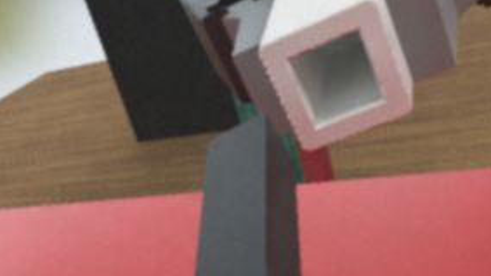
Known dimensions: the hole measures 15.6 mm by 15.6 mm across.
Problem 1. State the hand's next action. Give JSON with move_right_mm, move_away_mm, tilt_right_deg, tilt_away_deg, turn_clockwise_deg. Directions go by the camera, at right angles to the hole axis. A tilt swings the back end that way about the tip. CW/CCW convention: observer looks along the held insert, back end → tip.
{"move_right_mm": 14.5, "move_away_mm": -14.4, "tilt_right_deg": -7, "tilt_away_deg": 1, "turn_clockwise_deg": 3}
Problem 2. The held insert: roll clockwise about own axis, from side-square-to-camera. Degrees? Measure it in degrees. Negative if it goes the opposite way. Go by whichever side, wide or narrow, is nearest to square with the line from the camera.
-30
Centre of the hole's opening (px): [336, 80]
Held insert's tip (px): [252, 153]
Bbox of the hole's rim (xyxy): [287, 30, 384, 126]
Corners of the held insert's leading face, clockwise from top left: [208, 141], [265, 111], [295, 164], [240, 192]
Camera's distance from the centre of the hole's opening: 18.1 cm
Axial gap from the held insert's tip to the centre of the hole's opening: 11 mm
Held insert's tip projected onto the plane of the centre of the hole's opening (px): [258, 129]
